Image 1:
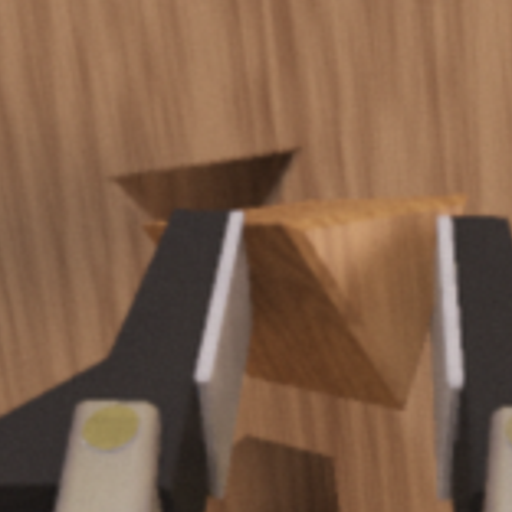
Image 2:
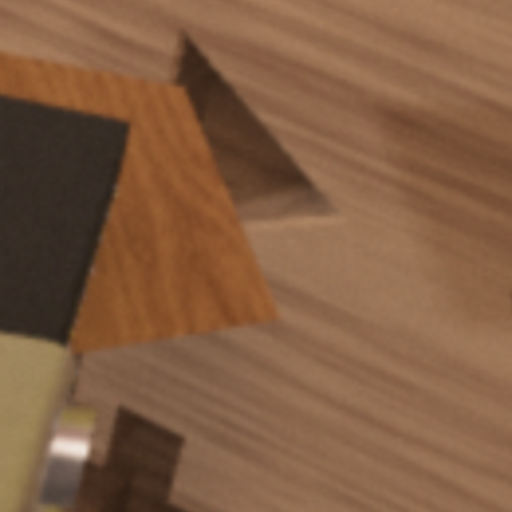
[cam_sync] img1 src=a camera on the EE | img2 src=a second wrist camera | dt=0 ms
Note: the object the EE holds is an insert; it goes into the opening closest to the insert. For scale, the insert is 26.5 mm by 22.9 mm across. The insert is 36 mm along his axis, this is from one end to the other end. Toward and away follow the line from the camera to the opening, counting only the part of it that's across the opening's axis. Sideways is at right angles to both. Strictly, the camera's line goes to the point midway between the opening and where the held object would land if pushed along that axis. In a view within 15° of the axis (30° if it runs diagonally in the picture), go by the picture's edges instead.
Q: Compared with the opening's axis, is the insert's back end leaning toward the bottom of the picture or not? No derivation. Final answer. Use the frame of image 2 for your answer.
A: no
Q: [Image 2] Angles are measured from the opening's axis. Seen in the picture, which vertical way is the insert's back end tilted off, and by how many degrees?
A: Up, 21°
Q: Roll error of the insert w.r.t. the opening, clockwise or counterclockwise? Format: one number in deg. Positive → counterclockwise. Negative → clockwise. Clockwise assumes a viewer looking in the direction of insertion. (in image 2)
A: -6
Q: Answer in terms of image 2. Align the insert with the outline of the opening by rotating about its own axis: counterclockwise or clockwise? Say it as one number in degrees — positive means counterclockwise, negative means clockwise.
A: 6
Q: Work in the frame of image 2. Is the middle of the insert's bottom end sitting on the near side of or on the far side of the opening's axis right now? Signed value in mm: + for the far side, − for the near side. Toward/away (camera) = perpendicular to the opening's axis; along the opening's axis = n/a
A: -1.9
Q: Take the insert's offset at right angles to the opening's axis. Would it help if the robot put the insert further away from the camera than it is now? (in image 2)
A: Yes
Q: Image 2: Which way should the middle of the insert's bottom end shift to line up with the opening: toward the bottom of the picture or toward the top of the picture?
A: up
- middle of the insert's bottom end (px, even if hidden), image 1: (232, 266)
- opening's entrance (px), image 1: (214, 215)
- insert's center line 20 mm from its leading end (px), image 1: (314, 271)
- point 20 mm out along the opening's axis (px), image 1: (232, 254)
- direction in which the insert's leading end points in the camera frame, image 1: [-0.64, 0.07, 0.76]
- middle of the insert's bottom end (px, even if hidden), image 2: (176, 235)
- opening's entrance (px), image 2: (217, 164)
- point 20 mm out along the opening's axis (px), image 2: (122, 246)
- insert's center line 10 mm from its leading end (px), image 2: (121, 236)
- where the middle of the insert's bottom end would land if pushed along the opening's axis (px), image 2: (243, 173)
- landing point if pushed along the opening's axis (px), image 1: (219, 236)
